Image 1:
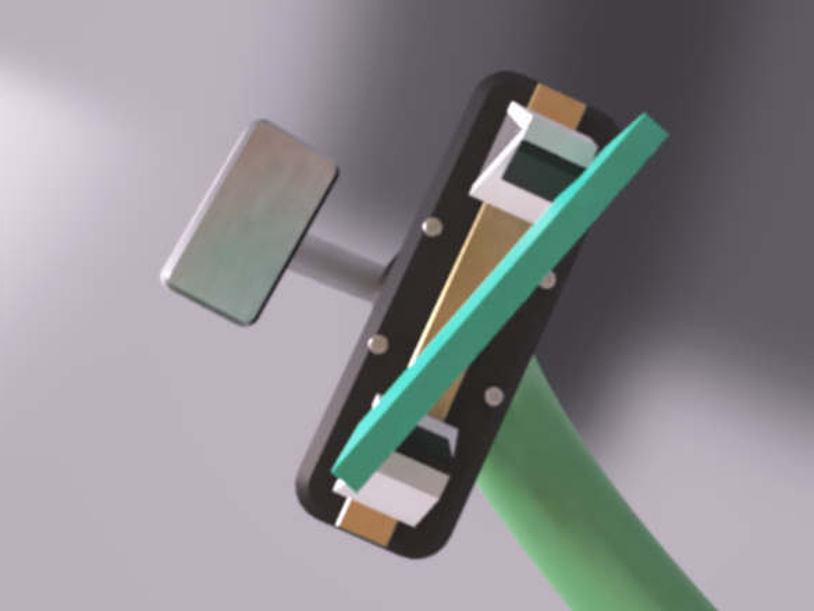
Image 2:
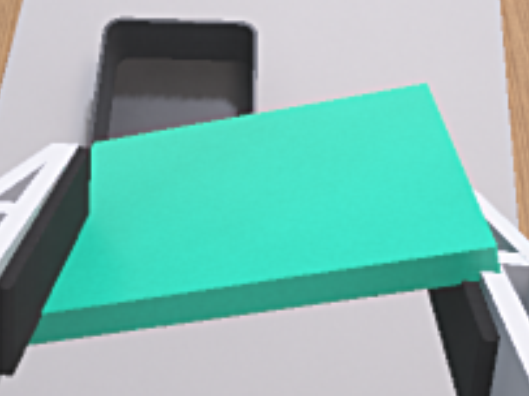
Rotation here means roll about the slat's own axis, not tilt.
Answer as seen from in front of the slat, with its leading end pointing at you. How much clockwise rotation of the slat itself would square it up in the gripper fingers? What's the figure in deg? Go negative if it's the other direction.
-17

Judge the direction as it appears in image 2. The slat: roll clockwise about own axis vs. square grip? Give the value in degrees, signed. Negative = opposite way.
-17

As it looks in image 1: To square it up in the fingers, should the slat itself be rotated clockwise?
No
